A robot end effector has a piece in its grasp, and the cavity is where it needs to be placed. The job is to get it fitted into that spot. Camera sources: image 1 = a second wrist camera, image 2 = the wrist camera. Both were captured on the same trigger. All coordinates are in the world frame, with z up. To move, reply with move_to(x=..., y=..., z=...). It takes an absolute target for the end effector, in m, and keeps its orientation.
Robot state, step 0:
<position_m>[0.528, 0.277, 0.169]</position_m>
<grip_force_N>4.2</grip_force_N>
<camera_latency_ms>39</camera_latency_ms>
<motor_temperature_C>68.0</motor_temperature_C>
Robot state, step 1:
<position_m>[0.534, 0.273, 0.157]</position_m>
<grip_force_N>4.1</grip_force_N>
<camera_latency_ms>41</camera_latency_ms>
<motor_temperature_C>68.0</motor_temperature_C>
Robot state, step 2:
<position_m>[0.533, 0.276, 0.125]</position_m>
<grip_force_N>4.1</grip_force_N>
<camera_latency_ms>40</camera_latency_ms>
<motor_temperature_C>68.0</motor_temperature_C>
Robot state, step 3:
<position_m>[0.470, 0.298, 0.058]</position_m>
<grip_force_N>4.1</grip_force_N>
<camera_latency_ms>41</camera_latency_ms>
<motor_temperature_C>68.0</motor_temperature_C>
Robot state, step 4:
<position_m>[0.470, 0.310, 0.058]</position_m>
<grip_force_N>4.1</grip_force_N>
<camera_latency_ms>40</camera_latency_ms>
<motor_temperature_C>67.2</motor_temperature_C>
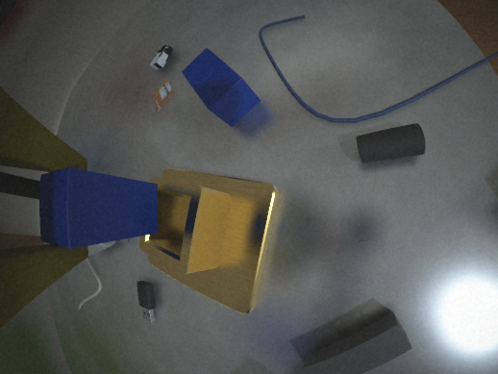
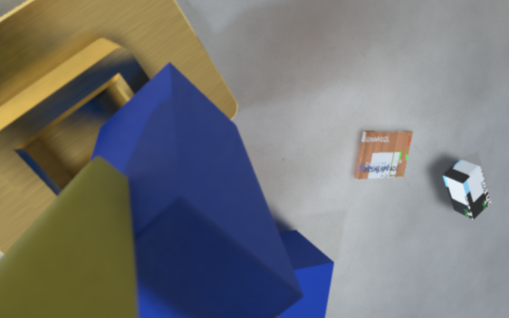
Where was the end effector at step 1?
[0.534, 0.273, 0.157]
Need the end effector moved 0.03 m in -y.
move_to(x=0.470, y=0.280, z=0.058)
